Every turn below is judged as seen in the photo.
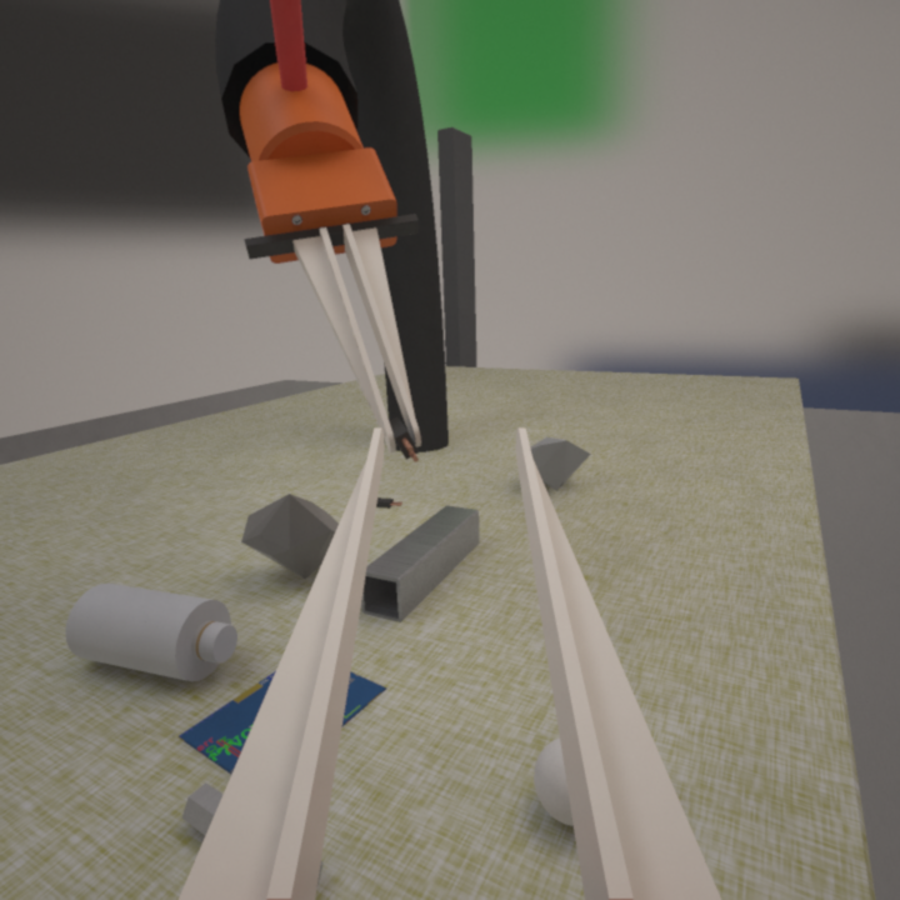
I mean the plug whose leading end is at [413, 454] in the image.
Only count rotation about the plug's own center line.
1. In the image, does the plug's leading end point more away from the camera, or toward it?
Toward
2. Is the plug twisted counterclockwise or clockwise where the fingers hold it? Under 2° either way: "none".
Counterclockwise
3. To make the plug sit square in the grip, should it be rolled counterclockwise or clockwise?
Clockwise
